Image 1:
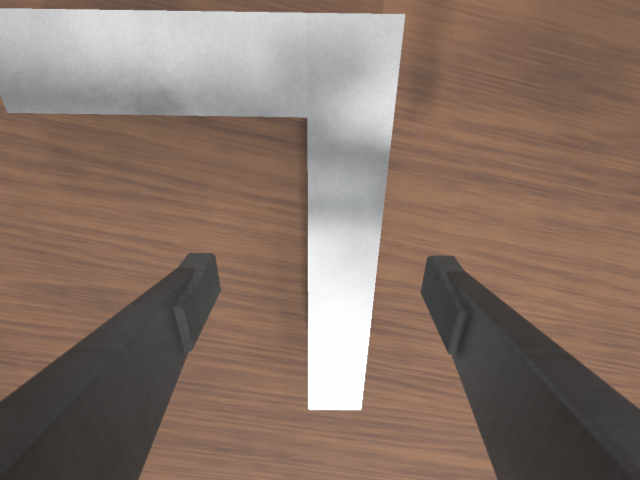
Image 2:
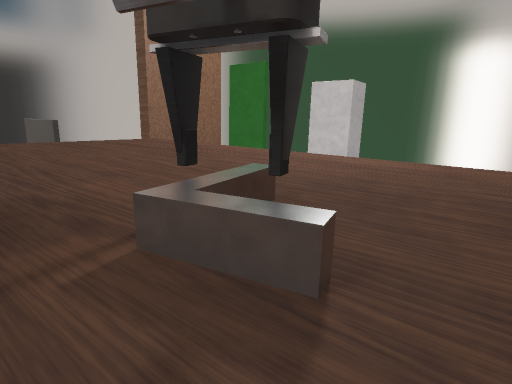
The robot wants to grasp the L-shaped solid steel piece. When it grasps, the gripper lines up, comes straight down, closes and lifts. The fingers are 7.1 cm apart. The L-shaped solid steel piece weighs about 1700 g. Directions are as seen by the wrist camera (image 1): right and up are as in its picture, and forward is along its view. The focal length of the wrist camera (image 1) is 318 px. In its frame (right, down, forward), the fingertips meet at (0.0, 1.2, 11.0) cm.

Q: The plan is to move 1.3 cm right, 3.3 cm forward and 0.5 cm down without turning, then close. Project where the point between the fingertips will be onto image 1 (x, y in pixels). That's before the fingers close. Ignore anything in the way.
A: (348, 278)

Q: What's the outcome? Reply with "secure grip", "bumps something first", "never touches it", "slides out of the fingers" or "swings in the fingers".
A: swings in the fingers
